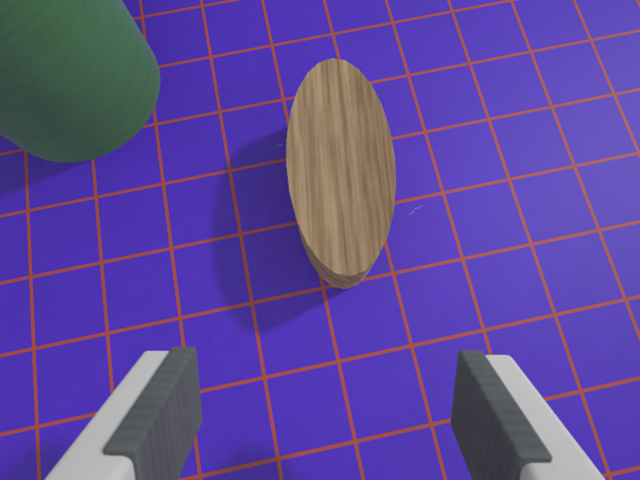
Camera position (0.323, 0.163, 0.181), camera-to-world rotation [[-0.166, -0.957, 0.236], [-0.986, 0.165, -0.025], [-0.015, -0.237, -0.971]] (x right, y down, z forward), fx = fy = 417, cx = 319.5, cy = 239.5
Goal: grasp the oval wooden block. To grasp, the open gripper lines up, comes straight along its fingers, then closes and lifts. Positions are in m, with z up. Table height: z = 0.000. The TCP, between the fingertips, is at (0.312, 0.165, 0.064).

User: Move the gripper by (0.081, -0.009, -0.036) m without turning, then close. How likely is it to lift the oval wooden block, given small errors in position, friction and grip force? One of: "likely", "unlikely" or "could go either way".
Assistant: likely

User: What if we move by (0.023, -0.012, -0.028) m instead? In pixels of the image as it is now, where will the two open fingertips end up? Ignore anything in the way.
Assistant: (250, 300) and (446, 302)

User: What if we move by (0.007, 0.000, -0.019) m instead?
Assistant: (216, 354) and (431, 356)

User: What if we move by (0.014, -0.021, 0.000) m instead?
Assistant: (270, 317) and (516, 319)

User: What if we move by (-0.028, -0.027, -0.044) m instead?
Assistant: (320, 442) and (511, 445)

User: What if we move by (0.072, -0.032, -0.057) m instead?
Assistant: (294, 190) and (447, 191)

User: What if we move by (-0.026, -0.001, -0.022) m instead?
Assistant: (233, 466) and (455, 470)

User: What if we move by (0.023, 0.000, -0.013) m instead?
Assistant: (205, 302) and (422, 304)
